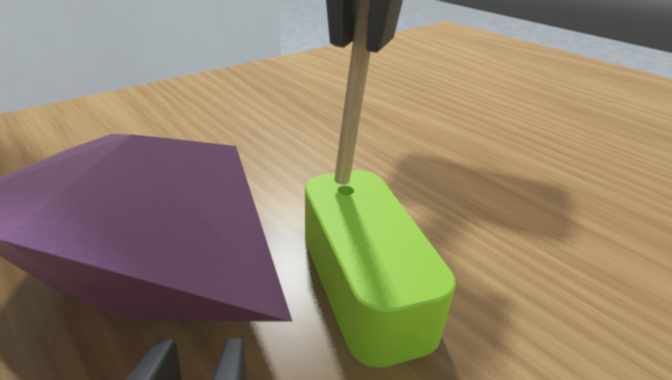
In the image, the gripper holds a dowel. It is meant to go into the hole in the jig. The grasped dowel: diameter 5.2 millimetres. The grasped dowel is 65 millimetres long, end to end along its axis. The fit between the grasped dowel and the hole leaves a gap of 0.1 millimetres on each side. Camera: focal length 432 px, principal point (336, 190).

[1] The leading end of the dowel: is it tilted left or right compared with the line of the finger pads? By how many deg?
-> 4° left

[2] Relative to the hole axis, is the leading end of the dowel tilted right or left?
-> Left

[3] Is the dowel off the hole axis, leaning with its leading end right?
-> No

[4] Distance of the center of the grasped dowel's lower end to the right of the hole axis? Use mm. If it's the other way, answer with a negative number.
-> -1.5

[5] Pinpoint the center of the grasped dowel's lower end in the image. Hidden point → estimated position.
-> (341, 180)

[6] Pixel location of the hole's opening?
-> (345, 190)

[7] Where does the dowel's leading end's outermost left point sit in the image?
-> (334, 179)

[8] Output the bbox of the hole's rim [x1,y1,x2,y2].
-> [337, 185, 354, 194]

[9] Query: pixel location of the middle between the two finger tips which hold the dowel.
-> (362, 44)

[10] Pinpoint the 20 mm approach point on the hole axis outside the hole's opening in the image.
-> (349, 135)

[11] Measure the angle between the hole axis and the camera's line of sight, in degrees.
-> 56

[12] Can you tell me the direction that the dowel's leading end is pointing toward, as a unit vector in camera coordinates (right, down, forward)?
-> [-0.11, 0.81, 0.58]

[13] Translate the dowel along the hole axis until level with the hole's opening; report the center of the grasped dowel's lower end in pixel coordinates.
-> (341, 189)

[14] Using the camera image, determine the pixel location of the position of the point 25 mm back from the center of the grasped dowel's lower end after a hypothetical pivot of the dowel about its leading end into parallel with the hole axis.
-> (346, 108)

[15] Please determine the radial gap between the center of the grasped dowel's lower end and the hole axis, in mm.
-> 1.6
